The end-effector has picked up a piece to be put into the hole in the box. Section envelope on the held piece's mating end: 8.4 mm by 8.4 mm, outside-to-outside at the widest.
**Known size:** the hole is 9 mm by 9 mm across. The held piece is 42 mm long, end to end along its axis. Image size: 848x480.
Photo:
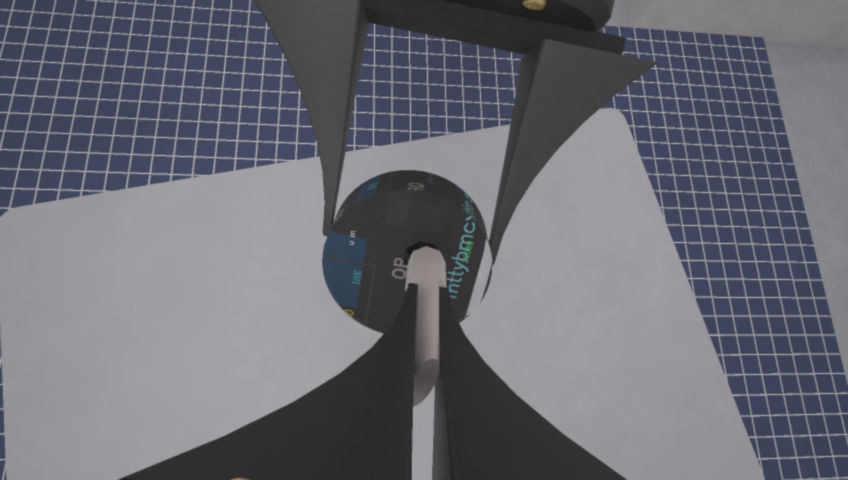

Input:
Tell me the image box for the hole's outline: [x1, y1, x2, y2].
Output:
[404, 242, 441, 274]
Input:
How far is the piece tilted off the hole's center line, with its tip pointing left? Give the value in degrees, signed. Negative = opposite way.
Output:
0
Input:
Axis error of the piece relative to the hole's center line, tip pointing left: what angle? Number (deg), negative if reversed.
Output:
0
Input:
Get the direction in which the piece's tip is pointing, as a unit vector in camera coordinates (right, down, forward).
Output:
[0.03, -0.47, 0.88]
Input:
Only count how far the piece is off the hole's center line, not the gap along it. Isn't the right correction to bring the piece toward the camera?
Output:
No
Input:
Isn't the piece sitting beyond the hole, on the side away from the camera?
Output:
No
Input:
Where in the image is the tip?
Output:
(426, 262)
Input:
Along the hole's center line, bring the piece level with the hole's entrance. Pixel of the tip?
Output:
(426, 254)
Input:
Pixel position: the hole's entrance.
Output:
(422, 258)
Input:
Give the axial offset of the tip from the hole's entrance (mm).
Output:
4 mm
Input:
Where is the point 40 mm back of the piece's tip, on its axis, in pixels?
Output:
(422, 376)
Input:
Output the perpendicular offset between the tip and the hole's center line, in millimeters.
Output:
2 mm
